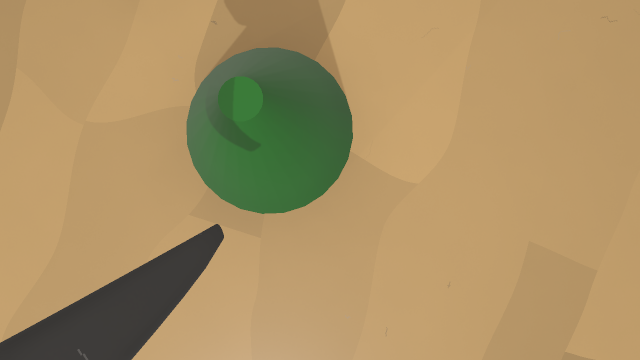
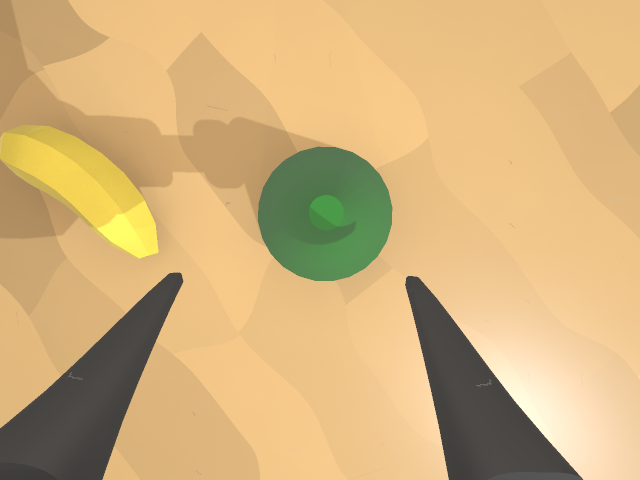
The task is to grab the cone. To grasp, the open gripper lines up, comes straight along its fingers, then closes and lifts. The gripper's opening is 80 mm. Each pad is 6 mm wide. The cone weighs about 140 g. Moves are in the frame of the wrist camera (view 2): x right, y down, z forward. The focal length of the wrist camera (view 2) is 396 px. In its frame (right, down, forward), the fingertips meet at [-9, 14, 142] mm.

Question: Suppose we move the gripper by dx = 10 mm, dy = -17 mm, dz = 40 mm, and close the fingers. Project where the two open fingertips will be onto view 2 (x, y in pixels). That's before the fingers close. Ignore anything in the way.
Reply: [234, 233] and [409, 236]

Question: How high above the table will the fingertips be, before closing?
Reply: 53 mm

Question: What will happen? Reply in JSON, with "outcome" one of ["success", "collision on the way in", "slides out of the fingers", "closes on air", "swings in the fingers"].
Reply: {"outcome": "slides out of the fingers"}

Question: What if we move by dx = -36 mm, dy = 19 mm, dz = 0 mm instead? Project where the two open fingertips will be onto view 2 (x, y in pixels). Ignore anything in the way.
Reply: [82, 330] and [304, 333]
